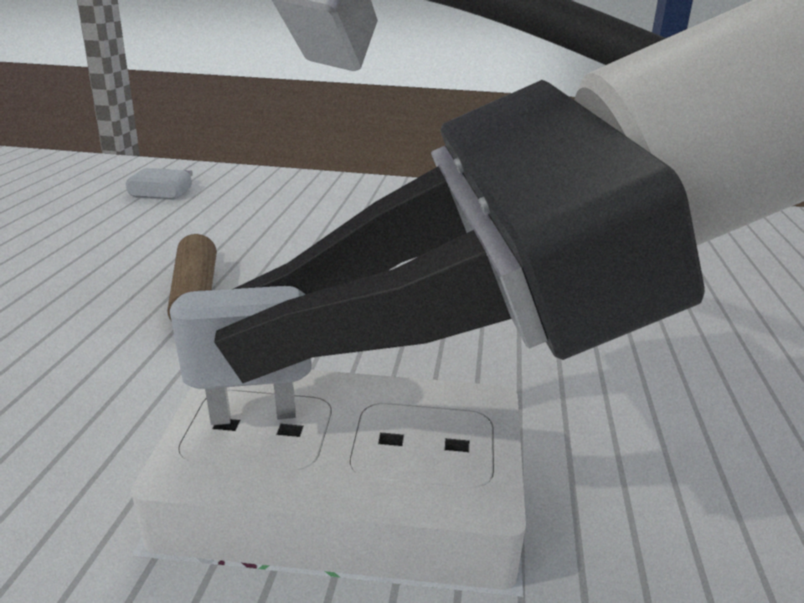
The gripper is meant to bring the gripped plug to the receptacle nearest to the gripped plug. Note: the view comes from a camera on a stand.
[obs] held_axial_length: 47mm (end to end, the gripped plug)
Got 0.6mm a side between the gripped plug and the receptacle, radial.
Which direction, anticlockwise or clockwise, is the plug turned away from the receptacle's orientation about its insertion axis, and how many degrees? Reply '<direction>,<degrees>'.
anticlockwise,14
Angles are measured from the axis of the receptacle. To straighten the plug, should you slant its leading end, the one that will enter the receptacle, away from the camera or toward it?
away
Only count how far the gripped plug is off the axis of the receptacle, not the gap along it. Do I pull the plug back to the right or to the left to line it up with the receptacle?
right
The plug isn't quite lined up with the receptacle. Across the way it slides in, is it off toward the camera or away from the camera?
away
